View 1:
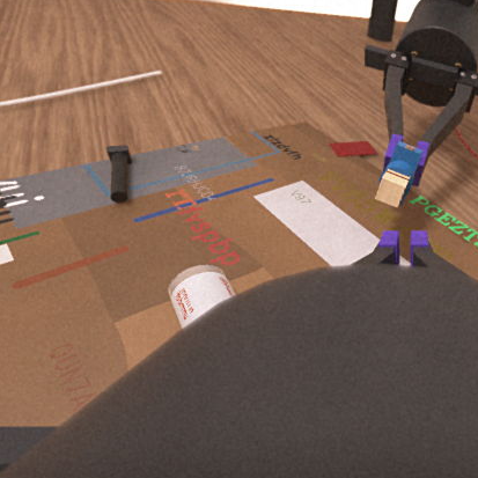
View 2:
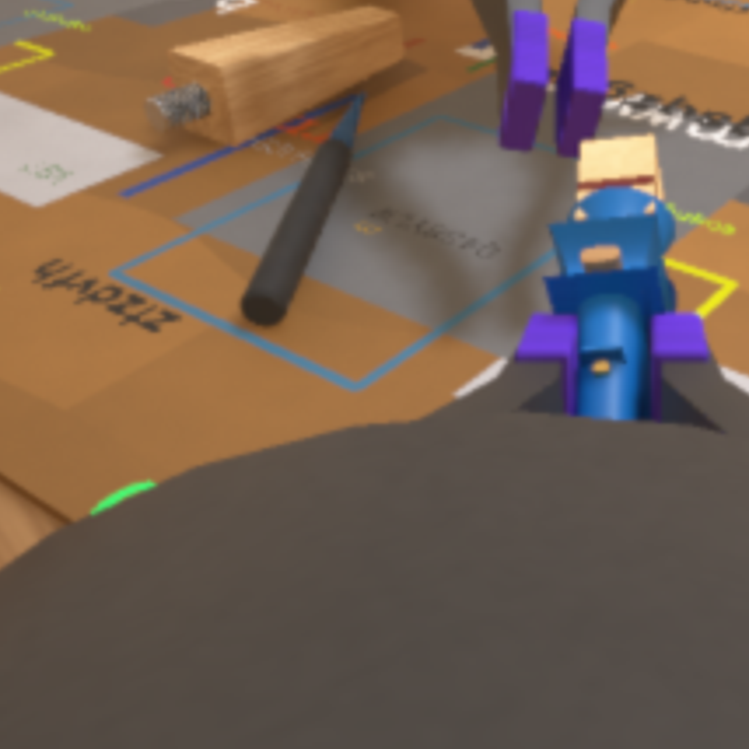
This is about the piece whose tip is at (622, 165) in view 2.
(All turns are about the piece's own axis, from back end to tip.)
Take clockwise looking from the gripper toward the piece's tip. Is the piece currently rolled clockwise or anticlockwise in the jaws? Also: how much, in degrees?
Anticlockwise, 7 degrees
